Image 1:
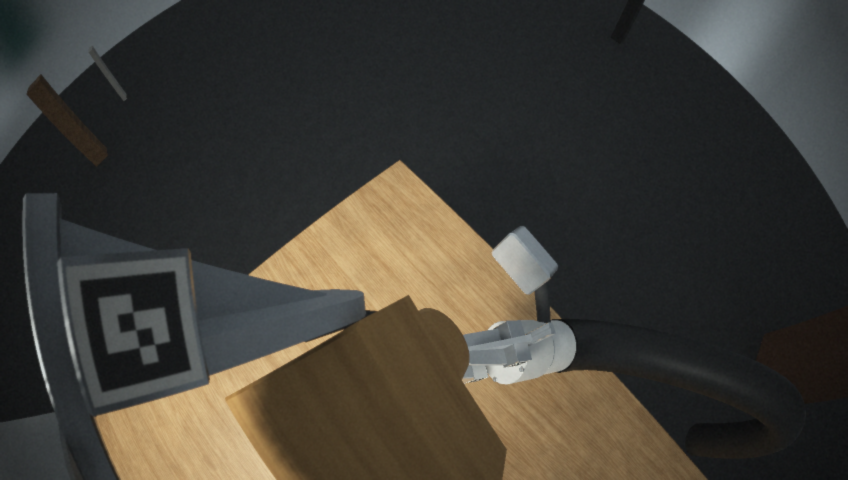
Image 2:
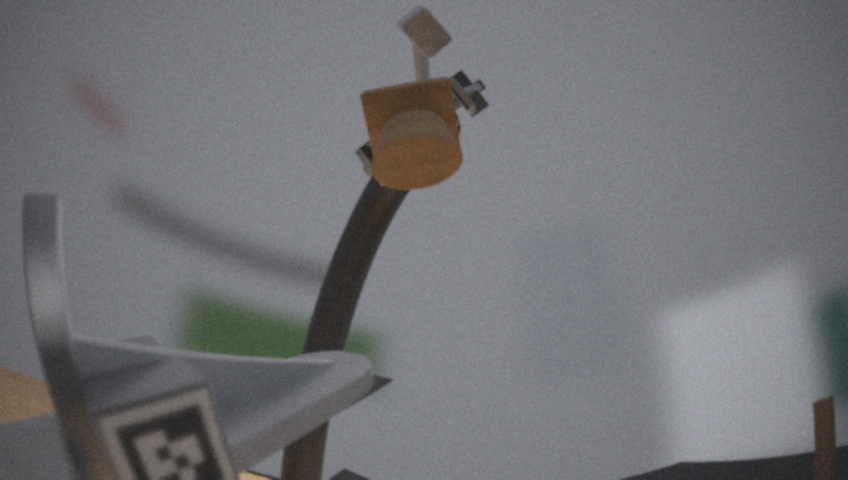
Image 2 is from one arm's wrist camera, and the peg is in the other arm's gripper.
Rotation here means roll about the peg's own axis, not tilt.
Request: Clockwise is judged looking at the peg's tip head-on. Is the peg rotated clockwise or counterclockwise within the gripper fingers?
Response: clockwise
